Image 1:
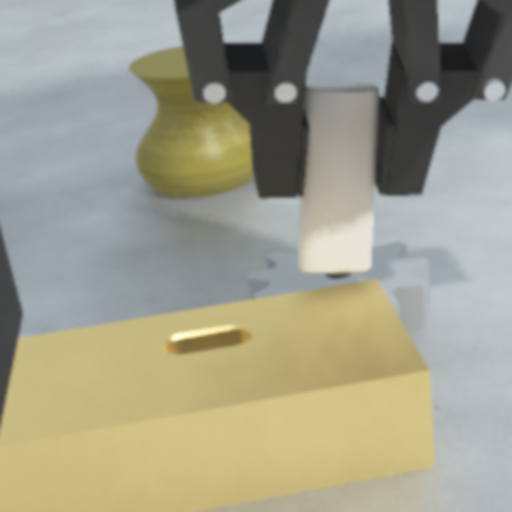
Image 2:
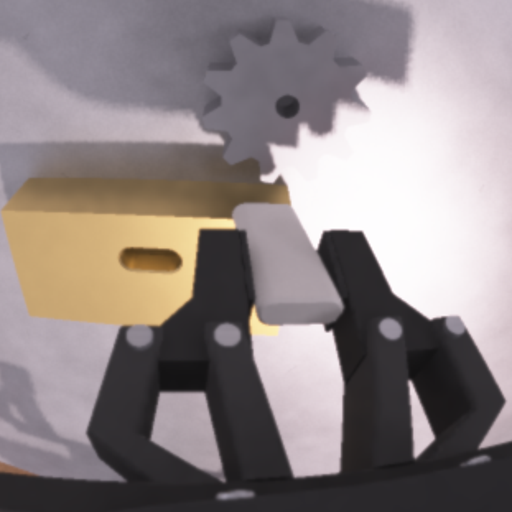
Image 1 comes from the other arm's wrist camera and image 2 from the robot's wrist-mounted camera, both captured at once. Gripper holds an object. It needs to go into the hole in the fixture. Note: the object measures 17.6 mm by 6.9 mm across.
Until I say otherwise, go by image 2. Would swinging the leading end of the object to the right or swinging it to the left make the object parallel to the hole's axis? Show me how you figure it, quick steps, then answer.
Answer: Leading end at (263, 213)
30 mm back along its center line: (287, 274)
If it were straight, that would be at (267, 283)
The difference has a component of 16.7 px to the right
At about 4.49 px/mm, that's 16.7 / 4.49 = 3.7 mm
Its back end leans asin(3.7 / 30) = 7° that way, so its leading end points to the left
Answer: Right
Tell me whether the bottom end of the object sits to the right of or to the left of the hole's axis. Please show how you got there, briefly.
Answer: Leading end at (263, 213), hole at (150, 260)
Gap along the axis ≈ 2.4 mm
Pushed straight in, it lands at (263, 209)
Its miss has a component of 105.4 px to the right
Scale that way ≈ 3.45 px/mm
Offset = 105.4 / 3.45 = 30.6 mm
Answer: Right
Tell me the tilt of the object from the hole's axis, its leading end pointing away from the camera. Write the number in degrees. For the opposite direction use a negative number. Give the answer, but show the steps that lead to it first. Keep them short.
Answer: Leading end at (263, 213)
30 mm back along its center line: (287, 274)
If it were straight, that would be at (267, 283)
The difference has a component of 10.5 px nearer to the camera
At about 3.69 px/mm, that's 10.5 / 3.69 = 2.8 mm
Its back end leans asin(2.8 / 30) = 5° that way, so its leading end points further from the camera
Answer: 5
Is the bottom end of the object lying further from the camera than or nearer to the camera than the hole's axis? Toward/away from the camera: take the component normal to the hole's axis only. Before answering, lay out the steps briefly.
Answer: Image 2: leading end at (263, 213), hole at (150, 260)
Image 1: leading end at (334, 269), hole at (208, 339)
Let g be the gap along the axis, d the offset away from image 2's camera, and s the offset to the right in image 2
s ≈ 30.6 mm
In image 2 it looks -20.9 mm out along the axis: 0.61 g + 0.78 d - 0.14 s = -20.9
In image 1 it looks 12.3 mm out along the axis: 0.88 g - 0.47 d - 0.03 s = 12.3
Solving: g = 2.6 mm, d = -23.3 mm
Answer: Nearer
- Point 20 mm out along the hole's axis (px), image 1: (196, 257)
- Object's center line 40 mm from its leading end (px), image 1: (340, 102)
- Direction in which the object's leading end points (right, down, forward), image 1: [-0.03, 0.94, 0.33]
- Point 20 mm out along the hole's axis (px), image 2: (137, 303)
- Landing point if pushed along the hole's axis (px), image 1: (335, 278)
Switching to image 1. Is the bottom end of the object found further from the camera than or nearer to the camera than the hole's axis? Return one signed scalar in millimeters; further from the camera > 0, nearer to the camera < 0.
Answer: 23.4
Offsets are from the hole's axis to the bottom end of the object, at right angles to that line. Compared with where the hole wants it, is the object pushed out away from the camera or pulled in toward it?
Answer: Pushed out
